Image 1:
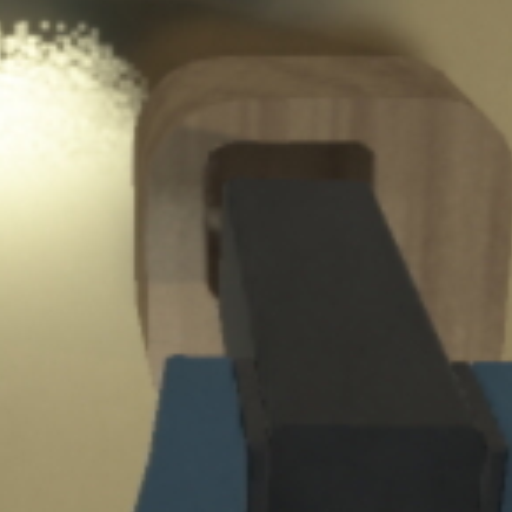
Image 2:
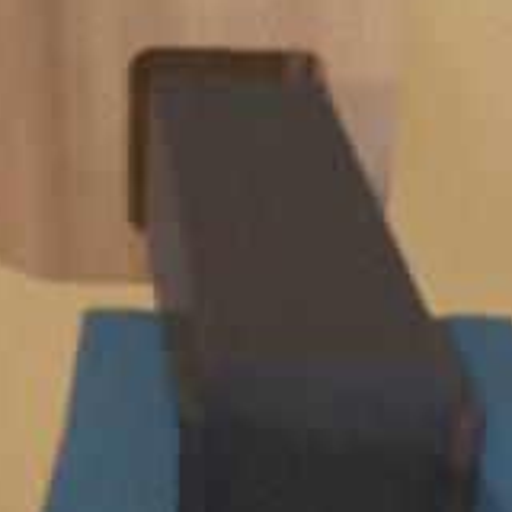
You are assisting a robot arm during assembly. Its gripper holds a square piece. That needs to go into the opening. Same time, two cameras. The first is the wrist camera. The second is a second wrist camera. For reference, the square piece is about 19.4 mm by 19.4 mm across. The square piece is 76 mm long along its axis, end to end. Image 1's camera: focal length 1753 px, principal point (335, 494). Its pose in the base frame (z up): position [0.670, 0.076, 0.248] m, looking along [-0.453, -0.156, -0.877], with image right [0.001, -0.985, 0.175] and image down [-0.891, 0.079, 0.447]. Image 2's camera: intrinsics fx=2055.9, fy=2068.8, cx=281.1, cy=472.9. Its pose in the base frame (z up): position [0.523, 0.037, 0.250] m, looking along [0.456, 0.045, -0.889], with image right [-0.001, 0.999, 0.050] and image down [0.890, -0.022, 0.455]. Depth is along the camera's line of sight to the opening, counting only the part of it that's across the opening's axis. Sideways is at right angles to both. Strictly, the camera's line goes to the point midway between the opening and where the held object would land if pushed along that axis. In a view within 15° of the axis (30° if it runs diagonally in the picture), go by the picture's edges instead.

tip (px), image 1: (295, 252)
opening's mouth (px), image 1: (289, 224)
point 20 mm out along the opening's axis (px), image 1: (314, 274)
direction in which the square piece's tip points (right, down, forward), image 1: [-0.11, -0.45, 0.88]
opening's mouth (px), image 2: (227, 146)
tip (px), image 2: (235, 163)
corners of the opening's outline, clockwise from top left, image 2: (130, 48), (328, 52), (320, 239), (130, 236)
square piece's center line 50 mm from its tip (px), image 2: (288, 345)
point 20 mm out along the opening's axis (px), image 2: (232, 206)
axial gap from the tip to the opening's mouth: 8.7 mm
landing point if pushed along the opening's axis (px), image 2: (233, 138)
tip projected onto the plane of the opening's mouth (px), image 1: (284, 230)
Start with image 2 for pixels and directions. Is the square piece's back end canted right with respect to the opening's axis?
yes
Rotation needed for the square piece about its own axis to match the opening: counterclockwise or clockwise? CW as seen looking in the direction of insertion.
counterclockwise
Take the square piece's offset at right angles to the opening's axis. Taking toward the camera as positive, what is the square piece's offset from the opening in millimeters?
0.8 mm
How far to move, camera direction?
0.8 mm away from the camera.
